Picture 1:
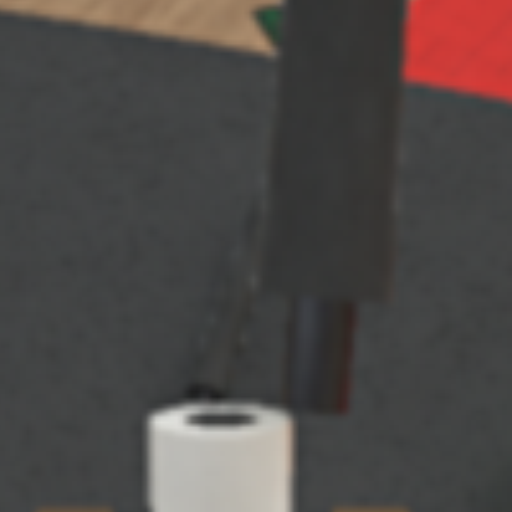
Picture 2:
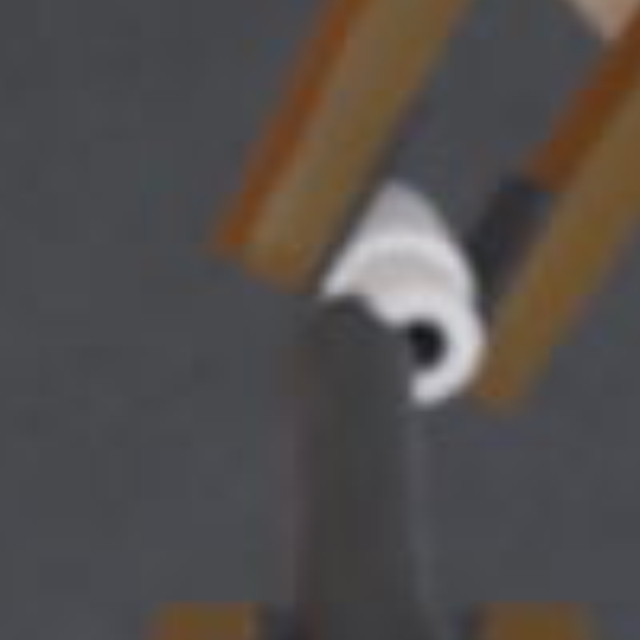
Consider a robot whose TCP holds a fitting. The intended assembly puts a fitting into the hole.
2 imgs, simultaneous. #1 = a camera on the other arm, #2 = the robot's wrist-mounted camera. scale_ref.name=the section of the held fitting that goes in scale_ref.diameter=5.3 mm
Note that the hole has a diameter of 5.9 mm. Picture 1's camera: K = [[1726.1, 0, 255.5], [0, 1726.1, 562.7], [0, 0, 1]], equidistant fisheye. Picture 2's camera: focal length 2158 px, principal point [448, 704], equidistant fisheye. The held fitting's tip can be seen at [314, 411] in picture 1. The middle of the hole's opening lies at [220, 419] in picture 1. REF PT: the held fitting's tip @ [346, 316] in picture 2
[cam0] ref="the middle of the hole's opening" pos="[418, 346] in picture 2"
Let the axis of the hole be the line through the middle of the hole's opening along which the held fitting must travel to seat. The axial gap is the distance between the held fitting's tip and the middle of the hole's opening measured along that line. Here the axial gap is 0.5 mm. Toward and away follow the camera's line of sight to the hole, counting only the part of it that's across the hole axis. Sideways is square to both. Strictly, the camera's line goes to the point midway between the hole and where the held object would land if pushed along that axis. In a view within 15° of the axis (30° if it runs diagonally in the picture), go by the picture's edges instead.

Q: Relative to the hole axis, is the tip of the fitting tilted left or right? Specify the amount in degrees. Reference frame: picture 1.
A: 4° left
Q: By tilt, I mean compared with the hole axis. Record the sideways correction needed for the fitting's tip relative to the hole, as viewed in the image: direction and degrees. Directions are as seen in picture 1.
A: Right, 4°
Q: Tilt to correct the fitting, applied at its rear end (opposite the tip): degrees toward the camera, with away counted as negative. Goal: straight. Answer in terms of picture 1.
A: 8°
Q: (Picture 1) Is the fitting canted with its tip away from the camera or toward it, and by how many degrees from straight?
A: Tip toward the camera, 8°
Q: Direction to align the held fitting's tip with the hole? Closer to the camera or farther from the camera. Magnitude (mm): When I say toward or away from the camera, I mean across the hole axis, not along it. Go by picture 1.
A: 1 mm closer
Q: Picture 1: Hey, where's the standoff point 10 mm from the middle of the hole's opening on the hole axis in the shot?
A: [220, 294]
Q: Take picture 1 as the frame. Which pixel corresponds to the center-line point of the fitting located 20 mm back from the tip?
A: [333, 162]
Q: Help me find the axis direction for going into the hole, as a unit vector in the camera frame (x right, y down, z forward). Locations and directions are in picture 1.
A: [0.00, 0.96, 0.29]
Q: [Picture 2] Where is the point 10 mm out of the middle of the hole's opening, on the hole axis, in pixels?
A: [440, 393]
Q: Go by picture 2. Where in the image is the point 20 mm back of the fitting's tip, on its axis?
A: [351, 431]
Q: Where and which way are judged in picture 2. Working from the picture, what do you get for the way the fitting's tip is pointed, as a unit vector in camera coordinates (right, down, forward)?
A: [-0.06, -0.61, 0.79]
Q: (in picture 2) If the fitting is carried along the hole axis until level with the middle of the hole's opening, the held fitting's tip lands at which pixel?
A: [345, 314]
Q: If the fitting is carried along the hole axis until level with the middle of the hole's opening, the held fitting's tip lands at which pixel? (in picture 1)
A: [314, 417]
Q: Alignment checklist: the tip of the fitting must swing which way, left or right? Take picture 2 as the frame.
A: left
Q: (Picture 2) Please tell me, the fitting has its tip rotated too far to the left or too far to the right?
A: Too far to the right.
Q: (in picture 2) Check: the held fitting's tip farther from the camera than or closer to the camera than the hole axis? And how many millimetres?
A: 6 mm closer
